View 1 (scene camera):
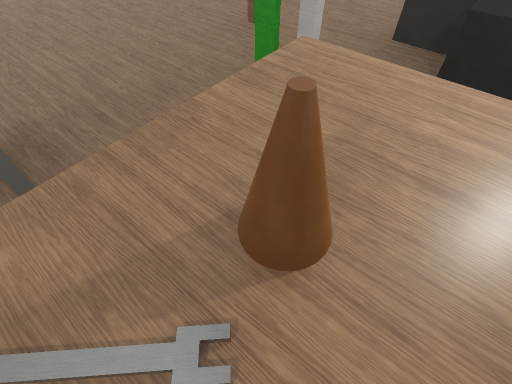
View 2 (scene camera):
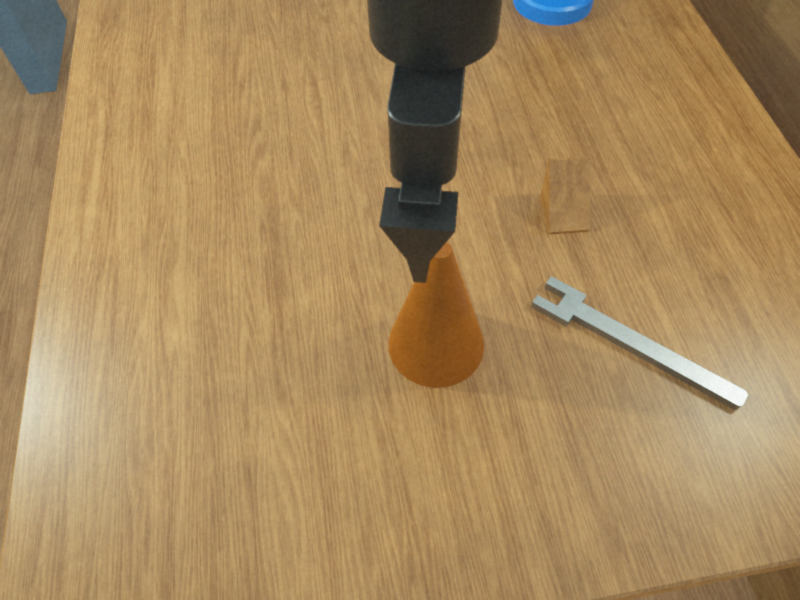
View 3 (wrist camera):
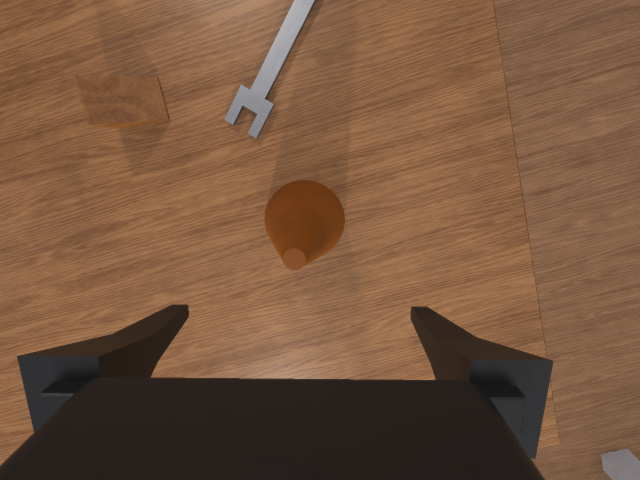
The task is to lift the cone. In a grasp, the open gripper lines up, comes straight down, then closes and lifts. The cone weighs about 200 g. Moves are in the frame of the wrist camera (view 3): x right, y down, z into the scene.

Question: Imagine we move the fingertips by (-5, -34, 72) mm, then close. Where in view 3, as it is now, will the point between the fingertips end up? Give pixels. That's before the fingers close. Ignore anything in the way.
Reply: (298, 237)

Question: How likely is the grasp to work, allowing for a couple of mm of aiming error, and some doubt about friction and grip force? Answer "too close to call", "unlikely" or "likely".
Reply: too close to call

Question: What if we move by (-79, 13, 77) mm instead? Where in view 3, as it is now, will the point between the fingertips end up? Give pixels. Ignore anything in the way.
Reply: (189, 307)

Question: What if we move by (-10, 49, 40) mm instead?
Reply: (286, 383)

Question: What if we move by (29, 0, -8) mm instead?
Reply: (365, 314)

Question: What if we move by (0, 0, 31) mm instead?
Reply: (302, 299)

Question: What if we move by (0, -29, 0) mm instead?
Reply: (299, 246)

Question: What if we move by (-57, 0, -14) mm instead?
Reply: (160, 317)

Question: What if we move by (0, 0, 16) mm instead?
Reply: (301, 304)

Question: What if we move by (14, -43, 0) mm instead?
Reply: (329, 217)
